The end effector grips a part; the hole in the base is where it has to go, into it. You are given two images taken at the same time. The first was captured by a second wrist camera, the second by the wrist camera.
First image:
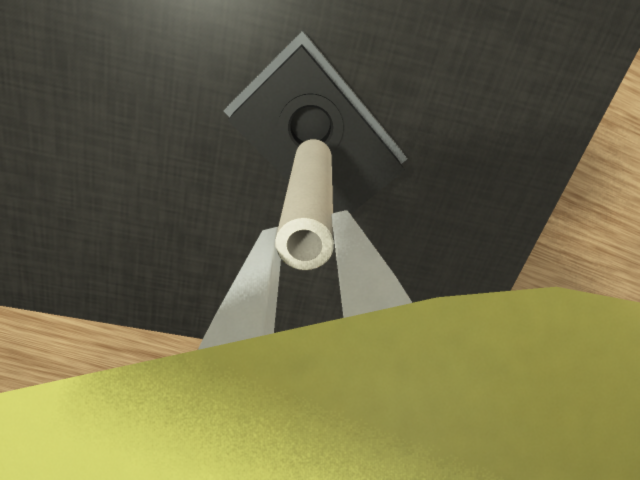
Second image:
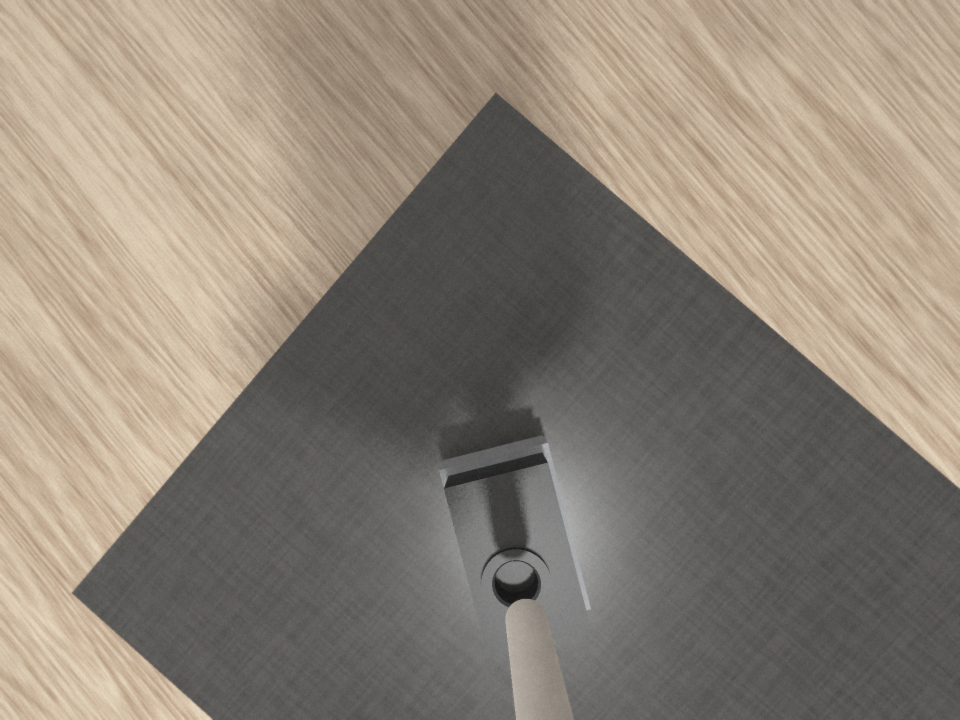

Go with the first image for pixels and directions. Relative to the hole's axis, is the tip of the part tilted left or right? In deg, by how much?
right, 2°
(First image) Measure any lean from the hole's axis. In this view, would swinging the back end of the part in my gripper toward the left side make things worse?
Yes
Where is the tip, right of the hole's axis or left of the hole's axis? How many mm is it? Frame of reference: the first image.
right, 0.8 mm
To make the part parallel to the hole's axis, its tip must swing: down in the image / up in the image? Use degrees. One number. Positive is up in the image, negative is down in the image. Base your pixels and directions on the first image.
0
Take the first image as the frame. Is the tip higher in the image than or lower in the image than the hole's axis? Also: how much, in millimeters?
lower, 4.5 mm
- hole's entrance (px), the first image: (310, 128)
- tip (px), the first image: (313, 157)
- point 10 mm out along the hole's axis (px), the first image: (310, 133)
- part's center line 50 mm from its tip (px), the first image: (308, 206)
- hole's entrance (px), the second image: (516, 584)
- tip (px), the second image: (526, 618)
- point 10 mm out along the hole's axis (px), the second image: (518, 598)
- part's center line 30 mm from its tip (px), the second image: (539, 692)
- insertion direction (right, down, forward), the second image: [0.03, -0.01, 1.00]
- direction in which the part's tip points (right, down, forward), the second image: [0.00, -0.04, 1.00]
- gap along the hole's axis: 29.3 mm
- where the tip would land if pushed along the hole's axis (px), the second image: (519, 573)
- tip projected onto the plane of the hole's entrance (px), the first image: (312, 138)
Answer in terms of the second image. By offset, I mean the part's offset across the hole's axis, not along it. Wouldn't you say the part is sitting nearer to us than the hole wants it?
Yes
